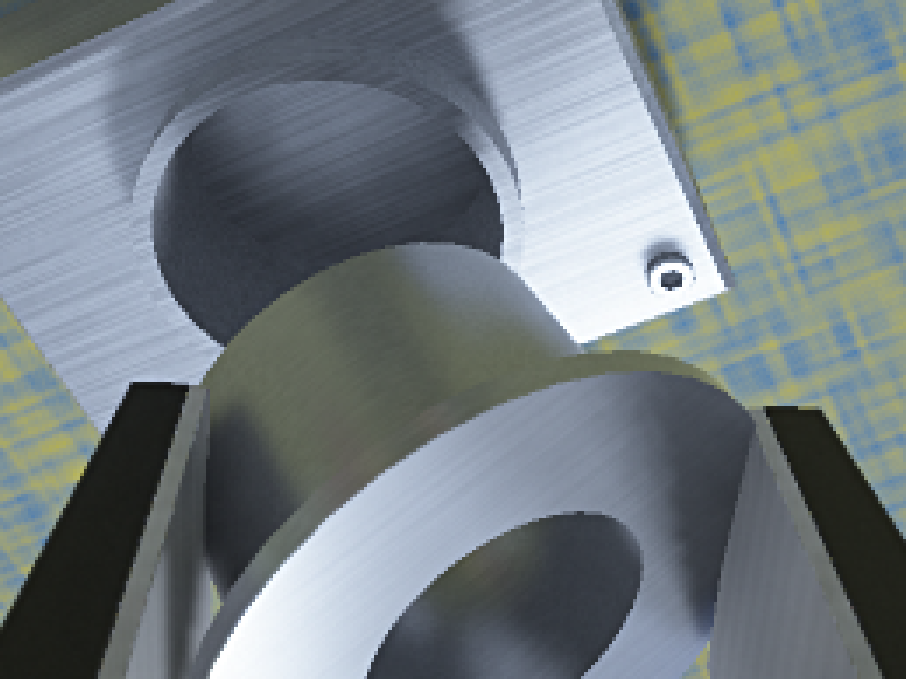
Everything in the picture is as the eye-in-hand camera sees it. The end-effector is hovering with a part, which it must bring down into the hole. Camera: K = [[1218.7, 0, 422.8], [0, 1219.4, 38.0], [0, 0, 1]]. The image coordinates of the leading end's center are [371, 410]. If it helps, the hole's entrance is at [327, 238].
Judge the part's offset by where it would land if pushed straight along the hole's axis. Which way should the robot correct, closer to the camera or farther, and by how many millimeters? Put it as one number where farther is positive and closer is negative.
-4.2 mm

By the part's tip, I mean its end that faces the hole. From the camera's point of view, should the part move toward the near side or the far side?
Toward the near side.

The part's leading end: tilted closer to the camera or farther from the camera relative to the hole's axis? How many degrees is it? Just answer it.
2° closer
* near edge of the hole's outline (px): [341, 81]
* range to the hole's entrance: 11.4 cm
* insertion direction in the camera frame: [0.01, -0.40, 0.91]
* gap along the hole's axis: 0.0177 m
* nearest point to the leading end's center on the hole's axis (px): [310, 363]
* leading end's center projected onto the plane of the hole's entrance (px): [379, 281]
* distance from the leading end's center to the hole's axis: 0.0067 m
